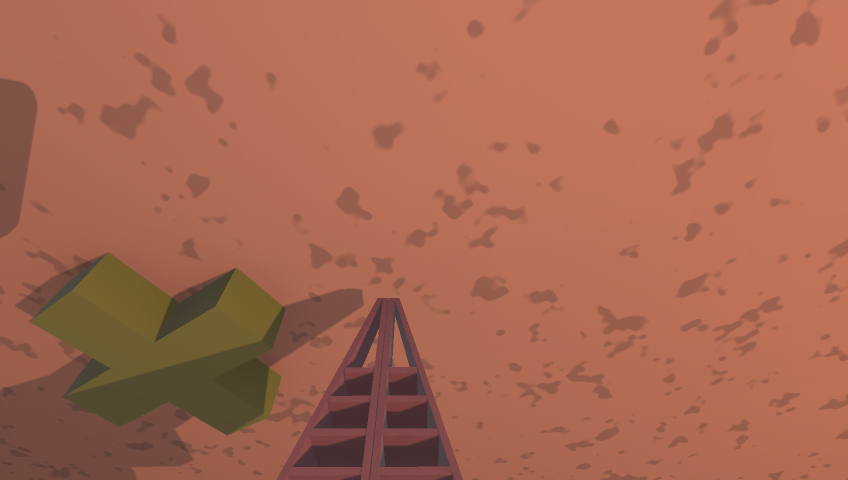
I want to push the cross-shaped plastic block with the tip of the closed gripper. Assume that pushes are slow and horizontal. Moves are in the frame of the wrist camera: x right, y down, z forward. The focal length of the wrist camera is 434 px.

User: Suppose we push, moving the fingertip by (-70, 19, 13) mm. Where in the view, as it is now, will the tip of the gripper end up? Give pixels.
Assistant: (178, 358)

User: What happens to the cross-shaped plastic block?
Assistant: It slides along with almost no turn.
